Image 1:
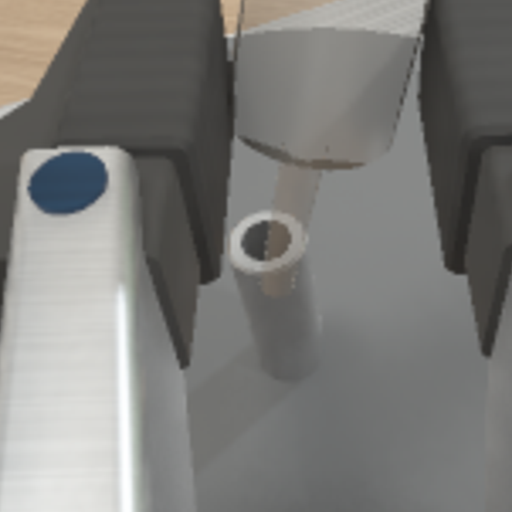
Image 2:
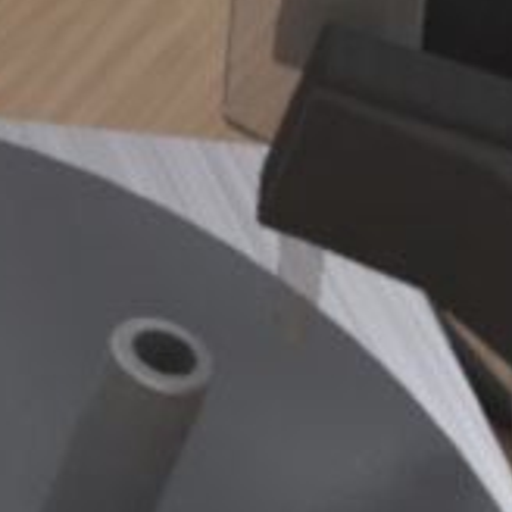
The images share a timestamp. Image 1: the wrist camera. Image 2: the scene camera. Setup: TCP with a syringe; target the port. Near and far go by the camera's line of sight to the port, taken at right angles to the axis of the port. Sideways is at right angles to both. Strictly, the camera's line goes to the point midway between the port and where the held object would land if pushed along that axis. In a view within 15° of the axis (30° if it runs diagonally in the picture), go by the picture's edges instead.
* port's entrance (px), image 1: [266, 240]
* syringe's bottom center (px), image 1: [276, 285]
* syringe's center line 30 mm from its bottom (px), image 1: [328, 30]
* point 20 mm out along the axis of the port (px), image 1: [239, 122]
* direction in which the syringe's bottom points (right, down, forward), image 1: [-0.19, 0.86, 0.47]
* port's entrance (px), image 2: [164, 352]
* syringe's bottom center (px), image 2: [293, 335]
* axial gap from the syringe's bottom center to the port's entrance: 5.2 mm
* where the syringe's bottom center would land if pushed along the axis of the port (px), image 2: [275, 375]
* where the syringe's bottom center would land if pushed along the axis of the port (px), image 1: [282, 311]
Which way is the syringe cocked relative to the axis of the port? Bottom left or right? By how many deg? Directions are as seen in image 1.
left, 18°
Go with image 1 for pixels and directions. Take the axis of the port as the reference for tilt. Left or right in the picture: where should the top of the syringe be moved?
Left
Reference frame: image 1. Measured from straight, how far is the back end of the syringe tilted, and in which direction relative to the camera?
10°, away from the camera
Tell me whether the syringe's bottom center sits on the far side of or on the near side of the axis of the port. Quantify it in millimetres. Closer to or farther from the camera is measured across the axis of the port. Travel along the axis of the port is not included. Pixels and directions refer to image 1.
near side, 10.2 mm
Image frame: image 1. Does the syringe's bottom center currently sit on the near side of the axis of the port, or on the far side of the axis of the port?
near side
